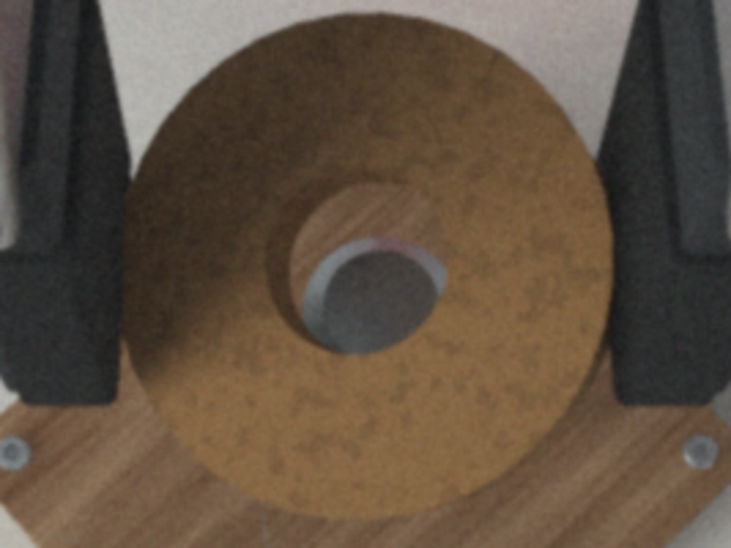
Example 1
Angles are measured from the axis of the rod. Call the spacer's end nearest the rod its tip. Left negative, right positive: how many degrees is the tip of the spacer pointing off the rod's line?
13°
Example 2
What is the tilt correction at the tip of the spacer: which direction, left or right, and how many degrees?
Left, 13°
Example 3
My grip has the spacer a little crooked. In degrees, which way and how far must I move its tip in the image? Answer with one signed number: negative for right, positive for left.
13°
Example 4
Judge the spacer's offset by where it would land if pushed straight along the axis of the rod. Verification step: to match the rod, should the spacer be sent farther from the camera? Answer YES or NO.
NO
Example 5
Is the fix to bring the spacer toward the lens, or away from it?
Toward the lens, 1 mm.
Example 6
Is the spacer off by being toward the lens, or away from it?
Away from the lens, 1 mm.
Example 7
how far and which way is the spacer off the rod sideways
1 mm left
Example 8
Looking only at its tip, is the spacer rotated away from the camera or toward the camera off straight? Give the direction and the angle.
Away from the camera, 11°
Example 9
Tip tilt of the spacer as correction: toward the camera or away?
As correction, the tip should be tilted 11° toward the camera.
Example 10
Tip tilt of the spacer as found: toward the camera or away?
As found, the tip is tilted 11° away from the camera.
